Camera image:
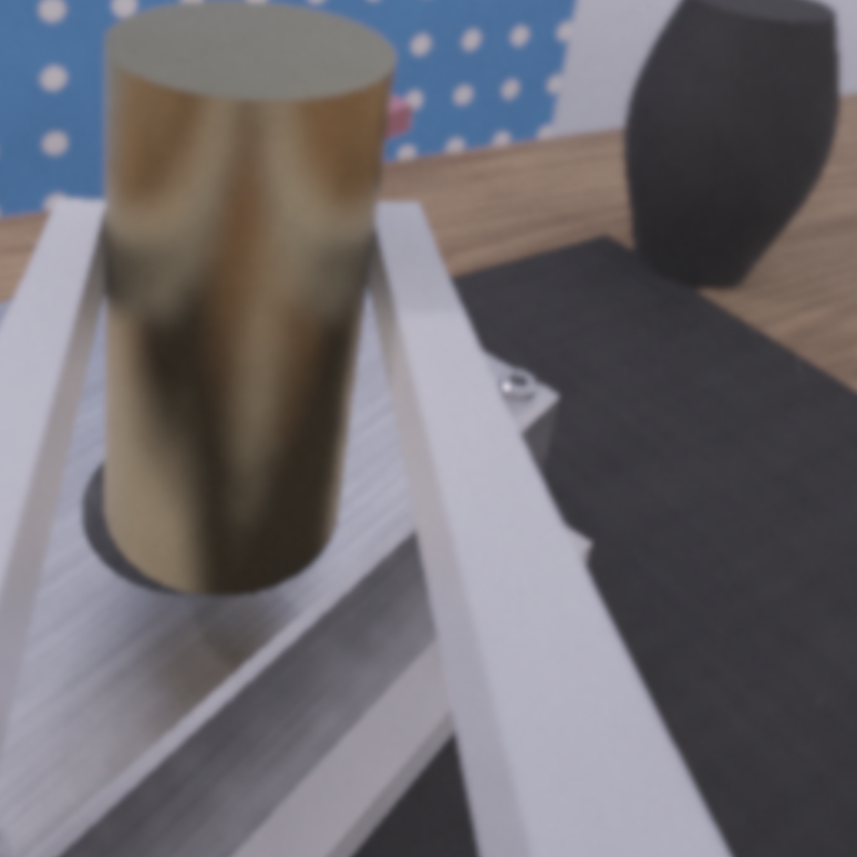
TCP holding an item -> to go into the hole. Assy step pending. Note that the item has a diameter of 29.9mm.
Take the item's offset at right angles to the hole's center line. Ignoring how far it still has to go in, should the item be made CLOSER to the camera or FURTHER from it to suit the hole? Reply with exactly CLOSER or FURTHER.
FURTHER
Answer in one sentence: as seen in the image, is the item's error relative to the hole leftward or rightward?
Its error is rightward.
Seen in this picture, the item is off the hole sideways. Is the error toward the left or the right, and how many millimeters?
Toward the right, 4.4 mm
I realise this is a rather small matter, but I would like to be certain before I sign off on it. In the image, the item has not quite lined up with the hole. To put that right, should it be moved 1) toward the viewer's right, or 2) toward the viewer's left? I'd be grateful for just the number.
2
